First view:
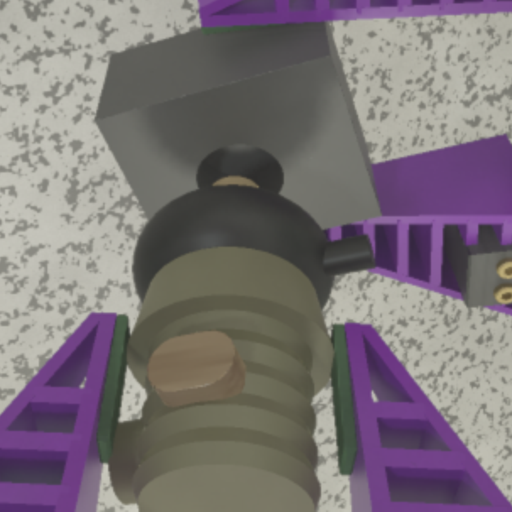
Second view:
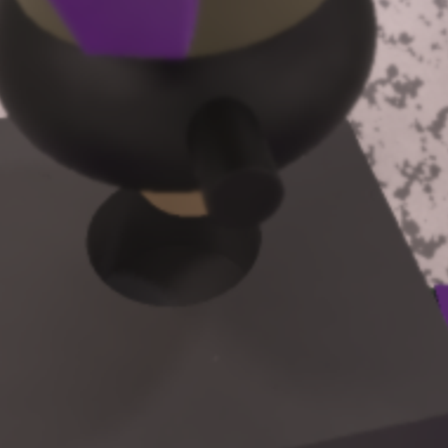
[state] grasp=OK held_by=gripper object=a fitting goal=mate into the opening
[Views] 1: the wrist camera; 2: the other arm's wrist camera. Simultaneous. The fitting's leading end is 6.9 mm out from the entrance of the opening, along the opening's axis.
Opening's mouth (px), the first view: [240, 178]
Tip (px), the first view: [235, 195]
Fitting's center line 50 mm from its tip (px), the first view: [227, 454]
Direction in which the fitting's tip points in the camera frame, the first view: [0.05, -0.60, 0.80]
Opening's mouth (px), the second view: [173, 235]
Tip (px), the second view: [193, 178]
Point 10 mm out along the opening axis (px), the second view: [170, 160]
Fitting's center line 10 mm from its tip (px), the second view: [187, 97]
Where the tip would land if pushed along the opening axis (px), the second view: [194, 229]
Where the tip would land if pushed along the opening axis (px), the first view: [235, 171]

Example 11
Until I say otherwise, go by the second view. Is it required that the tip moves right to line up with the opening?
No

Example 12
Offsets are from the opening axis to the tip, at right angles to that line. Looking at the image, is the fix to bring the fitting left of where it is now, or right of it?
The fix is to bring it left.

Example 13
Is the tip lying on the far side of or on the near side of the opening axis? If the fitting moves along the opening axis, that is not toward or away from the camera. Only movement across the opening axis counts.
Far side

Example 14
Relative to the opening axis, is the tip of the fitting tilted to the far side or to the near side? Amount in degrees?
Near side, 1°

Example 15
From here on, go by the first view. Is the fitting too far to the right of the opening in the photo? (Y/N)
N

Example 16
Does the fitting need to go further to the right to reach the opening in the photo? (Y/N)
Y
